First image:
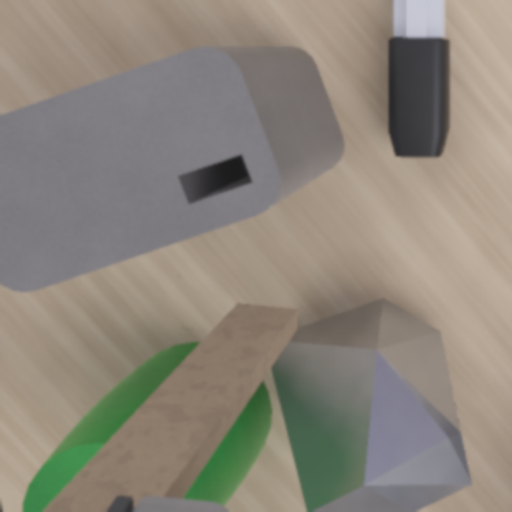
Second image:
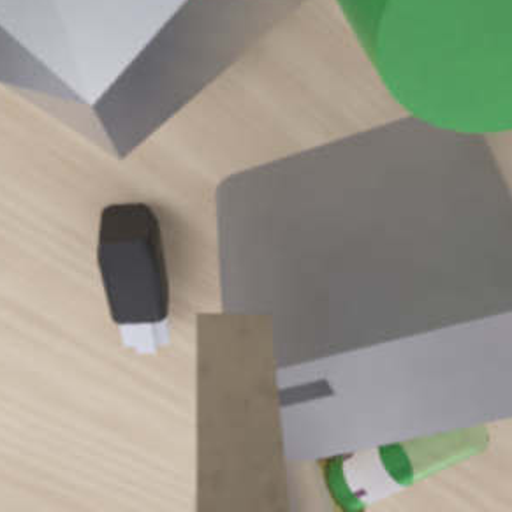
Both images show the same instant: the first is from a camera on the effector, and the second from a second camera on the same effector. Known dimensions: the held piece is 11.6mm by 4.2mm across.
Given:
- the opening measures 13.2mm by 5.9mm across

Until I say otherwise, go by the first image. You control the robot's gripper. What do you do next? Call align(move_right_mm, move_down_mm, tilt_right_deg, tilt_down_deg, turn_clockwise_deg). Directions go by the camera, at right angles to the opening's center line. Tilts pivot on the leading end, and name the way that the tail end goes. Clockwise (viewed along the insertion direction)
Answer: align(-9.7, -26.4, -1, -3, -25)
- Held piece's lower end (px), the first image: (267, 315)
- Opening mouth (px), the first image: (215, 179)
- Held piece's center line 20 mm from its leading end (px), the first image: (227, 366)
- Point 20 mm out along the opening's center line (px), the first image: (163, 202)
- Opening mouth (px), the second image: (295, 395)
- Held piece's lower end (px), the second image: (232, 320)
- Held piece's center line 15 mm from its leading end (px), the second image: (237, 408)
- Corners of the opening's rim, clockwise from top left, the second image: (255, 395), (325, 378), (335, 394), (267, 410)
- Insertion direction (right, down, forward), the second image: [0.00, -0.63, 0.78]
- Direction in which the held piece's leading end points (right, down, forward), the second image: [0.02, -0.59, 0.81]
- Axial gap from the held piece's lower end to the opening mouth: 1.7 mm
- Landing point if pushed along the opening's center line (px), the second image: (232, 311)
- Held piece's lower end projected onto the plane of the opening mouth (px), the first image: (270, 312)
